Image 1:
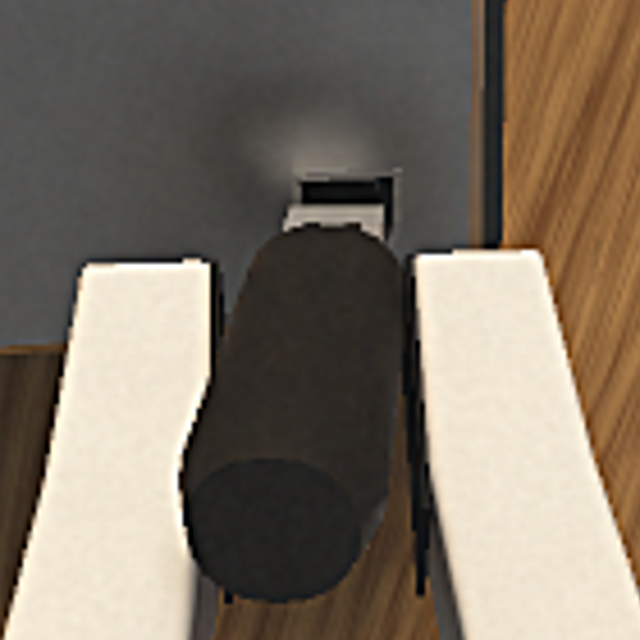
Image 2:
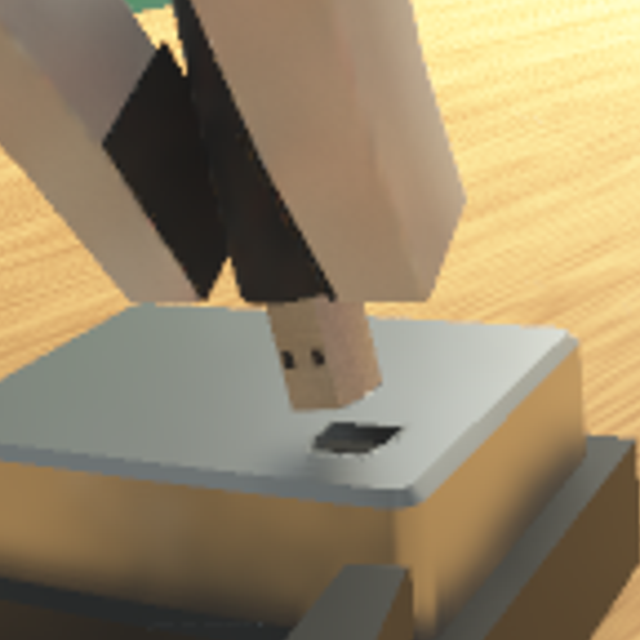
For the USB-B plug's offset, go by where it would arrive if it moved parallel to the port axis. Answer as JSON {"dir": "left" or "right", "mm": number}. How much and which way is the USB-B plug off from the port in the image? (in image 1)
{"dir": "left", "mm": 1.4}

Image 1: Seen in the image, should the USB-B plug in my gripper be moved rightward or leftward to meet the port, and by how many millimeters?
Rightward, 1.4 mm

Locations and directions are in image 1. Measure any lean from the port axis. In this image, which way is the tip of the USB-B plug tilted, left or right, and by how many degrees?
Right, 8 degrees

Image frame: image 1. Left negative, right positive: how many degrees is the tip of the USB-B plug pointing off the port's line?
8°

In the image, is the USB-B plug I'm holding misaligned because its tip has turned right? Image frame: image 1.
Yes

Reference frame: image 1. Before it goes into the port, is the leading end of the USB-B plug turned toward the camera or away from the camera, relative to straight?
away
